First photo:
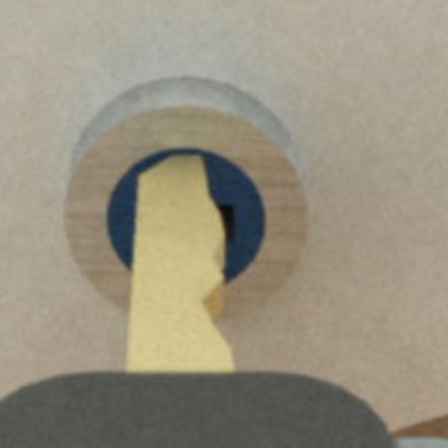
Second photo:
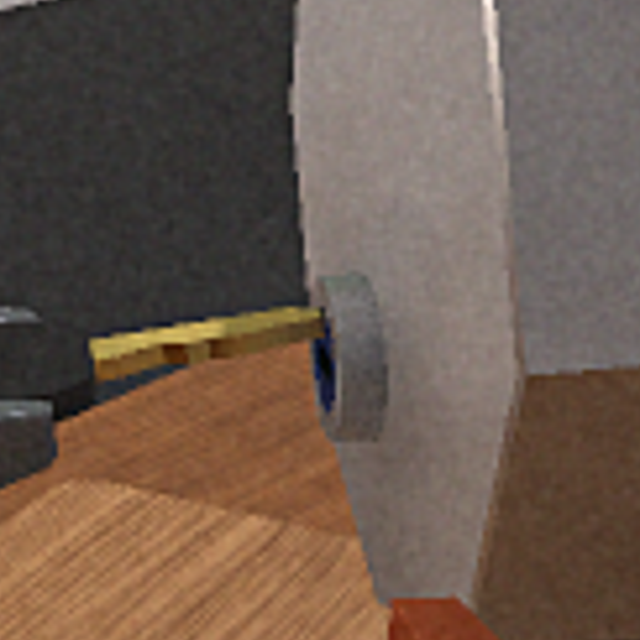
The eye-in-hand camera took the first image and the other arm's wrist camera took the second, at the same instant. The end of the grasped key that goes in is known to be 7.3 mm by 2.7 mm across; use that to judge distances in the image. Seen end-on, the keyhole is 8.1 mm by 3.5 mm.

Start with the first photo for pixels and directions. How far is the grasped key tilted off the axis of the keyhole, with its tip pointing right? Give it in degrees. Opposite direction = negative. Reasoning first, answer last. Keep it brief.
Tip at [187, 171]
30 mm back along its center line: [181, 415]
If it were straight, that would be at [182, 387]
The difference has a component of 0.3 px right
At about 15.3 px/mm, that's 0.3 / 15.3 = 0.0 mm
Its rear end leans asin(0.0 / 30) = 0° that way
Answer: 0

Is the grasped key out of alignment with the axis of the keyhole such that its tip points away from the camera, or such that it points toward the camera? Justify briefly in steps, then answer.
Tip at [187, 171]
30 mm back along its center line: [181, 415]
If it were straight, that would be at [182, 387]
The difference has a component of 28.5 px away from the camera
At about 12.52 px/mm, that's 28.5 / 12.52 = 2.3 mm
Its rear end leans asin(2.3 / 30) = 4° that way, so its tip points toward the camera
Answer: toward

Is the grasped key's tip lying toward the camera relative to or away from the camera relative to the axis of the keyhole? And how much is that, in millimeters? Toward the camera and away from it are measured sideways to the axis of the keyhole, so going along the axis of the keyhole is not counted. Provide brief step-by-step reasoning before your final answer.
The first photo: tip at [187, 171], keyhole at [186, 223]
The second photo: tip at [321, 323], keyhole at [323, 360]
Let g be the gap along the axis, d the offset away from the first photo's camera, and s the offset to the right in the first photo
s ≈ 0.0 mm
In the first photo it looks -4.1 mm out along the axis: 0.48 g + 0.88 d = -4.1
In the second photo it looks -0.1 mm out along the axis: 0.98 g + 0.07 d - 0.16 s = -0.1
Solving: g = 0.2 mm, d = -4.8 mm
Answer: 4.8 mm toward
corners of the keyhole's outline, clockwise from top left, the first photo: [137, 203], [235, 204], [234, 242], [138, 241]
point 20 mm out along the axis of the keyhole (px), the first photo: [183, 359]
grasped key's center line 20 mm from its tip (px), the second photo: [156, 350]
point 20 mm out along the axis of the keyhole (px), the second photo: [159, 375]
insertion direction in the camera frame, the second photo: [1.00, -0.09, -0.01]
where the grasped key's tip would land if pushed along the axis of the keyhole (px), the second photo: [323, 323]
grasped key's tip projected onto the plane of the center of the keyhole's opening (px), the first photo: [187, 169]
